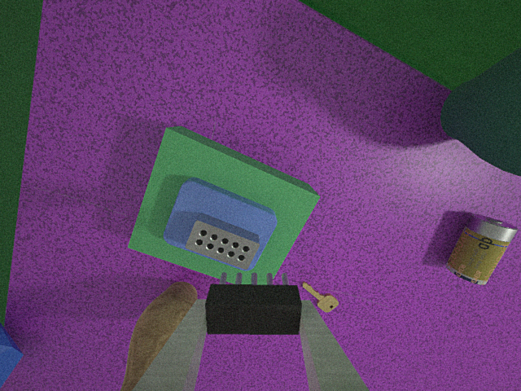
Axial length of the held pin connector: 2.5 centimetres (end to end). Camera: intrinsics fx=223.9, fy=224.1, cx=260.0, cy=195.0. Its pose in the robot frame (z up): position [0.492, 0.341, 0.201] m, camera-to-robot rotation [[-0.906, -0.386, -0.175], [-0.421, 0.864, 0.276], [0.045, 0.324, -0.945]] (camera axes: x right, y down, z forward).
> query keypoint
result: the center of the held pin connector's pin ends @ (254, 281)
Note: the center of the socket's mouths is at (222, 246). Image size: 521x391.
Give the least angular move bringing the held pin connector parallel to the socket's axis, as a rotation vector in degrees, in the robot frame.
[1, -2, 0]
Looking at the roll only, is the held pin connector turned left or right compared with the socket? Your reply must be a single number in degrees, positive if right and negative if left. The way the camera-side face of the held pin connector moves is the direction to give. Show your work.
Across its leading end, its midline runs from (221, 280) to (286, 281)
Matched to the socket, that would run from (223, 269) to (283, 291)
So it's rolled about 24° left
So: -24
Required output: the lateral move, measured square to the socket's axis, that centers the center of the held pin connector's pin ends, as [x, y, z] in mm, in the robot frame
[18.4, 11.4, 0.0]
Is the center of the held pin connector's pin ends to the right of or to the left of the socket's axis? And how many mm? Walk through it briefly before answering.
Leading end at (254, 281), socket at (222, 246)
Gap along the axis ≈ 40.1 mm
Pushed straight in, it lands at (253, 242)
Its miss has a component of 29.9 px right
Scale that way ≈ 1.42 px/mm
Offset = 29.9 / 1.42 = 21.1 mm
So: Right, 21.1 mm
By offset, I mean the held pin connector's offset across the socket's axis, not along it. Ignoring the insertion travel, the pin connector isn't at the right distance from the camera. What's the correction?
Move it farther from the camera.
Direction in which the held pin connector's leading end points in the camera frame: [-0.01, -0.33, 0.94]
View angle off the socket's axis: 32°
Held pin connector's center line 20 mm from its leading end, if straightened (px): (255, 311)
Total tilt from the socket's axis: 2°
